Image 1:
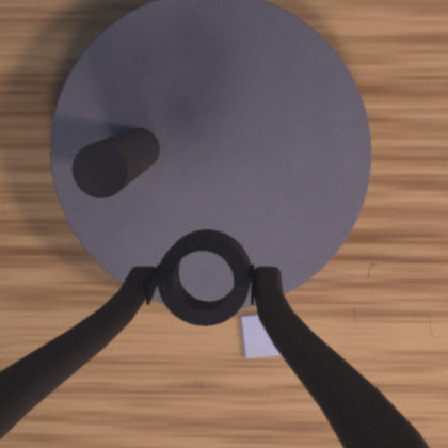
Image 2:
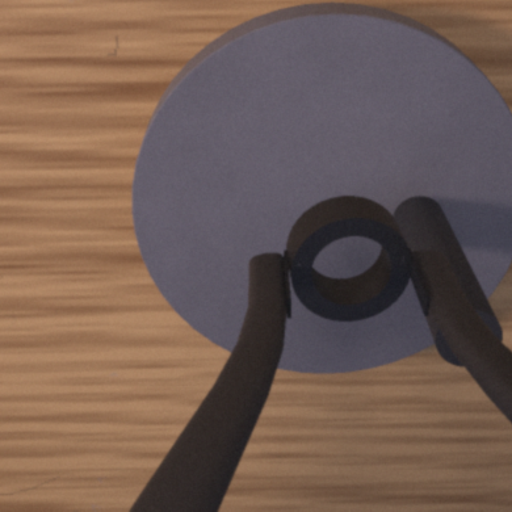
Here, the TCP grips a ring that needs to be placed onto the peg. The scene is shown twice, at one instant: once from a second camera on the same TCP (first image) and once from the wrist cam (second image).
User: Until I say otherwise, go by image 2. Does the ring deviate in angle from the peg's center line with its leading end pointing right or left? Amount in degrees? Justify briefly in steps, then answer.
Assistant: Leading end at x=343, y=246
10 mm back along its center line: x=352, y=274
If it were straight, that would be at x=349, y=272
The difference has a component of 2.1 px right
At about 5.26 px/mm, that's 2.1 / 5.26 = 0.4 mm
Its rear end leans asin(0.4 / 10) = 2° that way, so its leading end points left
Answer: left, 2°
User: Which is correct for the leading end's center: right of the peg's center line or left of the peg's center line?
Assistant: left
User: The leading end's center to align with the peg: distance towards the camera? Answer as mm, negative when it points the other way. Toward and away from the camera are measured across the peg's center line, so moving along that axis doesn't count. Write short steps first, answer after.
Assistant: Image 2: leading end at x=343, y=246, peg at x=469, y=339
Image 1: leading end at x=207, y=272, peg at x=100, y=170
Let g be the gap along the axis, d the offset away from image 2's camera, and s the offset to the right in image 2
s ≈ -18.6 mm
In image 2 it looks -24.9 mm out along the axis: 0.62 g + 0.78 d + 0.06 s = -24.9
In image 1 it looks 37.0 mm across the axis (down is positive): -0.98 d - 0.18 s = 37.0
Solving: g = 4.8 mm, d = -34.3 mm
Answer: -34.3
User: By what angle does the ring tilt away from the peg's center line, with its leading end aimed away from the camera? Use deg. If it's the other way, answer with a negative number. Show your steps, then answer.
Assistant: If it were straight, the ring would be seen about 30° from end-on
It's seen about 33° from end-on
Its rear end leans 33 - 30 = 3° farther from the camera, so its leading end points closer to the camera
Answer: -3
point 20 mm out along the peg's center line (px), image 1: x=79, y=182
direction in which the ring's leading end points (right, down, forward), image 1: [0.08, -0.15, 0.99]
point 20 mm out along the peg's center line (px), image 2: x=495, y=400
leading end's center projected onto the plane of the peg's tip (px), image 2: x=341, y=234
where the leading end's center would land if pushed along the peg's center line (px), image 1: x=209, y=267
